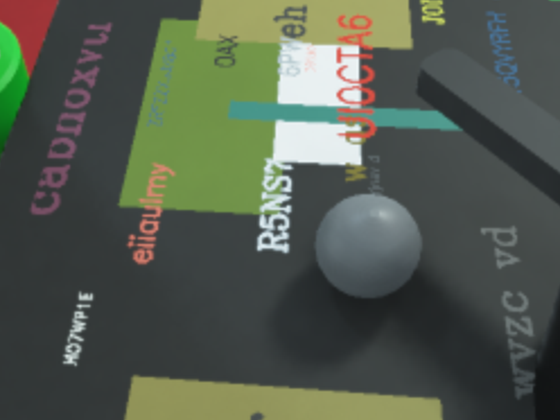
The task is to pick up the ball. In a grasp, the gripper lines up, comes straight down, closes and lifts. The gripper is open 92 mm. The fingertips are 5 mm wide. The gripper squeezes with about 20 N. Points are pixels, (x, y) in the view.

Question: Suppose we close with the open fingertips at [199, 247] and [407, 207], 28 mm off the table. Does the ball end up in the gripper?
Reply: No
